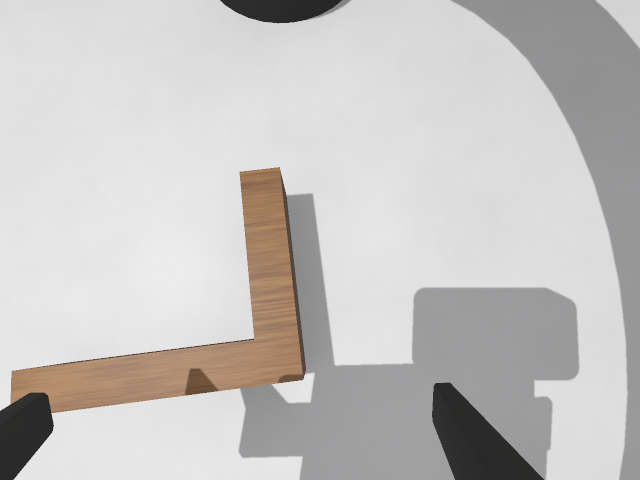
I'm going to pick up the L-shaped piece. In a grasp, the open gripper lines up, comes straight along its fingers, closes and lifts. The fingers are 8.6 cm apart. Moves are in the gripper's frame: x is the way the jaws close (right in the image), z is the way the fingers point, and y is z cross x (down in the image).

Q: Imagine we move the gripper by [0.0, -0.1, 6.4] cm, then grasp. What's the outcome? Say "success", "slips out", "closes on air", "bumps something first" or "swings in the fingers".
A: success

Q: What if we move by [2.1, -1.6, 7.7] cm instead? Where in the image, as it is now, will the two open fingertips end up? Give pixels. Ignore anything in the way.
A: [219, 253] and [431, 248]

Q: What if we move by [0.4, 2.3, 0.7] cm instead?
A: [98, 473] and [435, 464]
